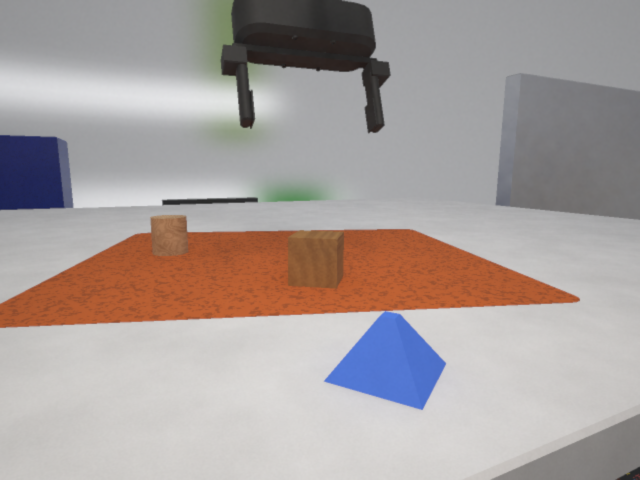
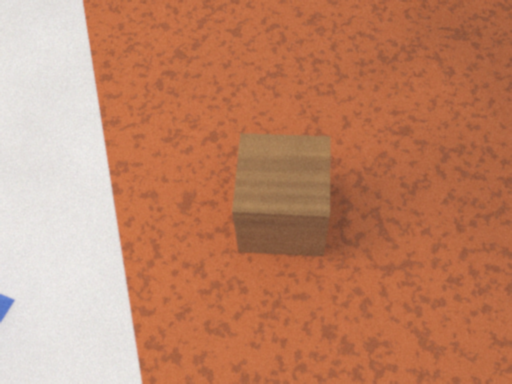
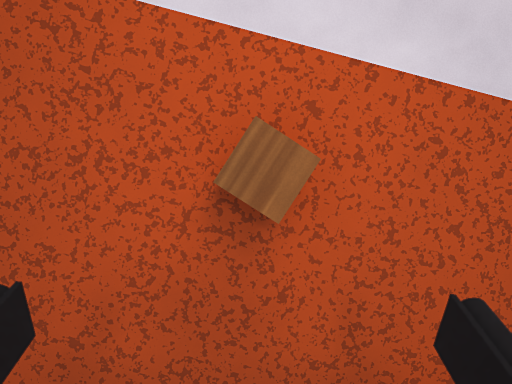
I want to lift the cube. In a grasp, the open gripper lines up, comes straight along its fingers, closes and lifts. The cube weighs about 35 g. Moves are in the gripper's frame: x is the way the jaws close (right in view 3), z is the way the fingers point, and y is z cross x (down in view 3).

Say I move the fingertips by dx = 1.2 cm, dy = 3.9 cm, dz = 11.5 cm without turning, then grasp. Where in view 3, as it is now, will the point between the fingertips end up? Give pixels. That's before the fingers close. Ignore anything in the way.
(262, 228)

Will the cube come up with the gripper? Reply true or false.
false

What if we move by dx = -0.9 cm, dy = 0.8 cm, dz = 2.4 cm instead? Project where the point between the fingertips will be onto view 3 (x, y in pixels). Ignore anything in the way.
(214, 281)

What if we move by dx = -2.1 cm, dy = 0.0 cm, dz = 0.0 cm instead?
(158, 312)

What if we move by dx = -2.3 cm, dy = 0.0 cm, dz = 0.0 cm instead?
(152, 312)

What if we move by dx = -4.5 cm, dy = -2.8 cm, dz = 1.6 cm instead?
(76, 187)
